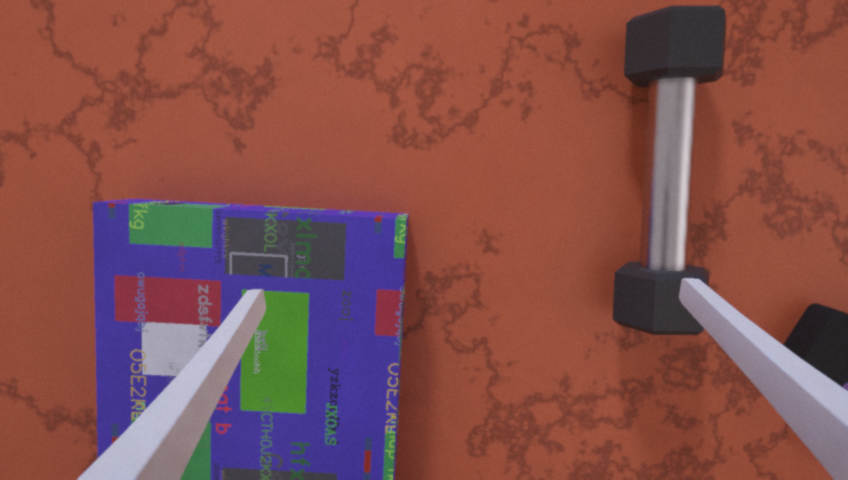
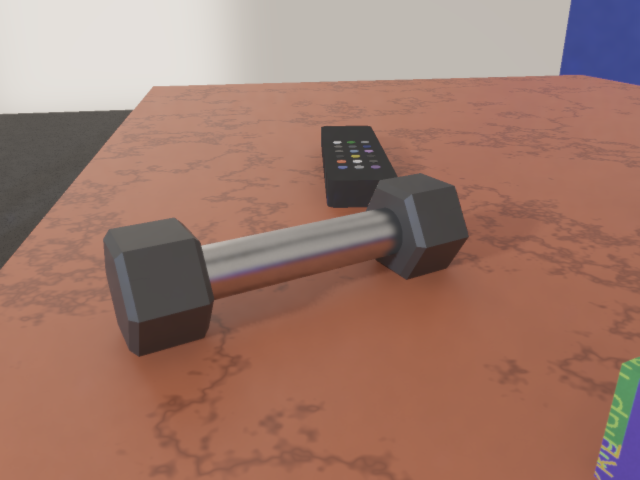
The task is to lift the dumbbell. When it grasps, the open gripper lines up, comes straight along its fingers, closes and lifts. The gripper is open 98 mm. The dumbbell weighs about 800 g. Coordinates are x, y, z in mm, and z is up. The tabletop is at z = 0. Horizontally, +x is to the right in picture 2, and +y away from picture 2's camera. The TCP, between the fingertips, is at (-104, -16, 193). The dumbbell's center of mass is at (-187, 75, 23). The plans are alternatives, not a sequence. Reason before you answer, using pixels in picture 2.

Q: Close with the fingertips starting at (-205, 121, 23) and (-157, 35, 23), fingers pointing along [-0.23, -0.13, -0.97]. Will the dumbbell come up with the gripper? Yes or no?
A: Open fingertips: (271, 215) and (373, 290)
Their height above the table: 23 mm
Way in: clear.
The fingers overlap it by 12 mm from their tips.
Width at the pads: 23 mm
Once gripped, the pads press on it about 5° from head-on.
Weight: about 800 g
Center of mass: (300, 251)
The pads can hold that.
Answer: Yes

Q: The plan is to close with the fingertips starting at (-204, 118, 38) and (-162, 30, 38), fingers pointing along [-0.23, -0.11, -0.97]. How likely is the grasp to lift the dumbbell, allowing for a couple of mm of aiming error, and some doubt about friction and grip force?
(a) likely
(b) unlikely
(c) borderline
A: Open fingertips: (271, 191) and (363, 262)
Their height above the table: 38 mm
Way in: clear.
Between the pads: nothing. They close 3 mm short of it.
Answer: b

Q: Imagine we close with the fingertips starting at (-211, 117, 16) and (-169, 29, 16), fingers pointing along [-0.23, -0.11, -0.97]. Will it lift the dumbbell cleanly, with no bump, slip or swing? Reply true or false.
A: Open fingertips: (258, 230) and (342, 314)
Their height above the table: 16 mm
Way in: clear.
The fingers overlap it by 20 mm from their tips.
Width at the pads: 24 mm
Once gripped, the pads press on it about 5° from head-on.
Weight: about 800 g
Center of mass: (300, 251)
The pads can hold that.
Answer: true

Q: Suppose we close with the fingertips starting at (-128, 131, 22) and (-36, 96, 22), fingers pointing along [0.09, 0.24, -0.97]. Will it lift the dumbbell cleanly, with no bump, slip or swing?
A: Open fingertips: (410, 211) and (603, 234)
Their height above the table: 22 mm
Way in: a finger hits the dumbbell at (409, 179).
Answer: No
